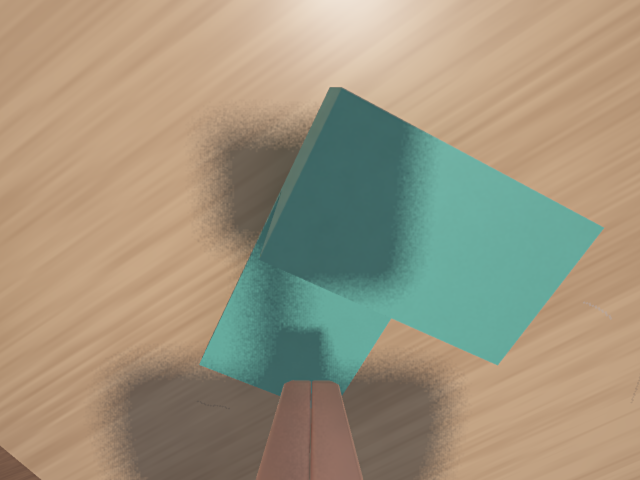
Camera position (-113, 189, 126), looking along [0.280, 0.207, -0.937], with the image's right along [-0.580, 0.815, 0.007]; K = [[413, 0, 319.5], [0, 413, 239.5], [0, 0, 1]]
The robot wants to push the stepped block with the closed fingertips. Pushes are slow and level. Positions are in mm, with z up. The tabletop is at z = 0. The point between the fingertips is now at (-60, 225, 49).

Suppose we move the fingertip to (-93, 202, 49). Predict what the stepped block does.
It slides, and turns clockwise by about 10° (seen from above).
